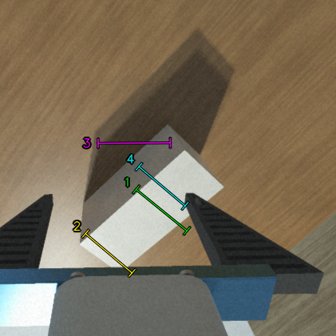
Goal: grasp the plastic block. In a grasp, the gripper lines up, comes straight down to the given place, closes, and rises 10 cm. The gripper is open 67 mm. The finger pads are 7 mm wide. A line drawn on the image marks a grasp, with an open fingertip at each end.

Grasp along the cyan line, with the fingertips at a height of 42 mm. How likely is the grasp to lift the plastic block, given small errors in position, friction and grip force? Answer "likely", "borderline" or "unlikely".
likely
